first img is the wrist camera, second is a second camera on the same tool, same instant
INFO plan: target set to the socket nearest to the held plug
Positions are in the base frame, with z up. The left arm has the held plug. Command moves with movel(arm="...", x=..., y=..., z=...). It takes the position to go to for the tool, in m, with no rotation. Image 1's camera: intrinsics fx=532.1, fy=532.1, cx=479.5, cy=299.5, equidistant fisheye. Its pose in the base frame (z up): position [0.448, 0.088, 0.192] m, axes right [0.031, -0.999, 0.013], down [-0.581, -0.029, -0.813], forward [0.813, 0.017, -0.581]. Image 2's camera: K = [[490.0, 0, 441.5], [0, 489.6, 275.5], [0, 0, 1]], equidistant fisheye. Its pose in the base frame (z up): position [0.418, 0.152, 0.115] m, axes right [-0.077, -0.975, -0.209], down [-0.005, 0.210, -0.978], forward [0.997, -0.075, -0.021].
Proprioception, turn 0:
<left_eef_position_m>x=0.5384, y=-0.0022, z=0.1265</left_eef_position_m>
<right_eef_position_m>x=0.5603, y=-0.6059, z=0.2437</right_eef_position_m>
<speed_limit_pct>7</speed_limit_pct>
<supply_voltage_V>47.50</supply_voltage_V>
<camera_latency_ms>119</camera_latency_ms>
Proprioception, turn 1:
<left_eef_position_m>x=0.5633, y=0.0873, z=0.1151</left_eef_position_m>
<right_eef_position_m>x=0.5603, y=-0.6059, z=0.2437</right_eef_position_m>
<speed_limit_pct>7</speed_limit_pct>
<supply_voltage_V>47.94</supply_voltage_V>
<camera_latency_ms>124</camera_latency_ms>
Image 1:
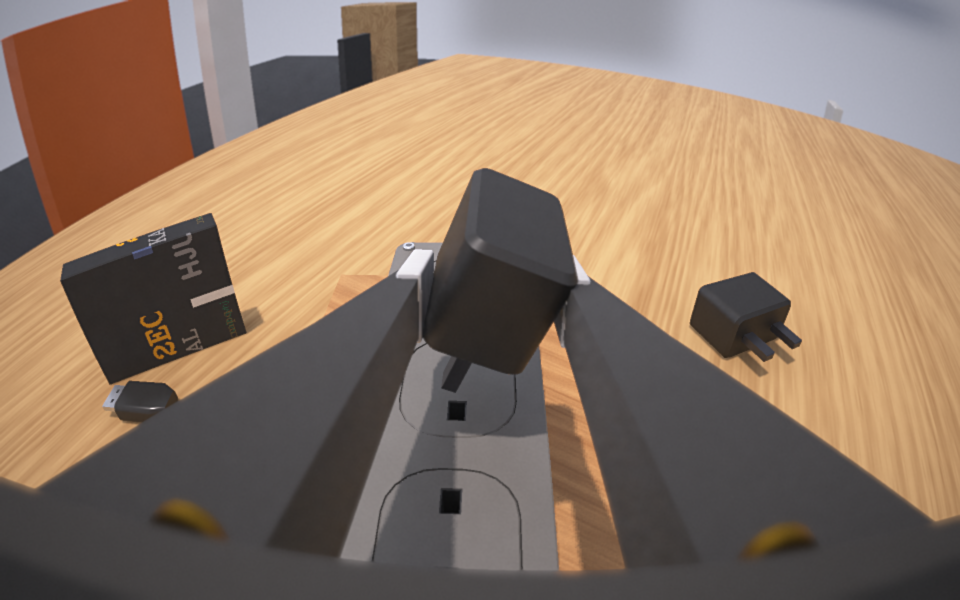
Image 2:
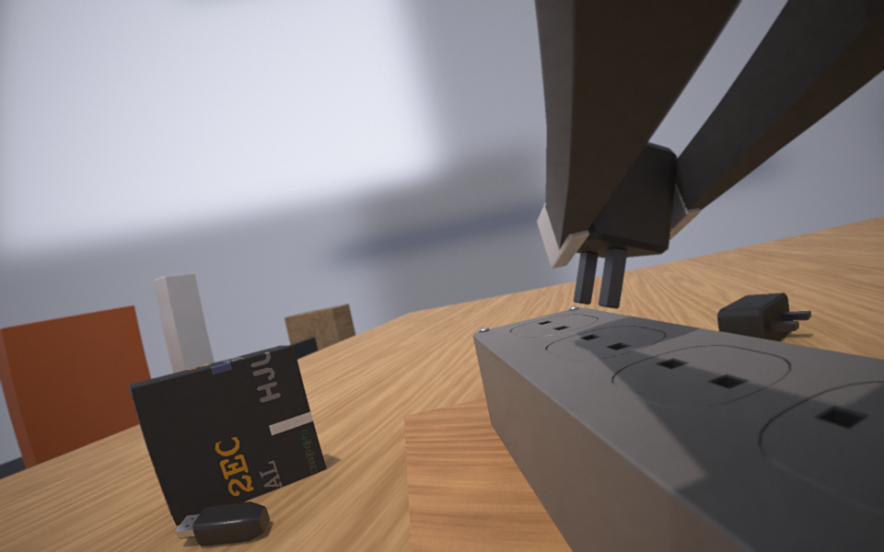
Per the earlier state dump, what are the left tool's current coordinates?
x=0.5633, y=0.0873, z=0.1151
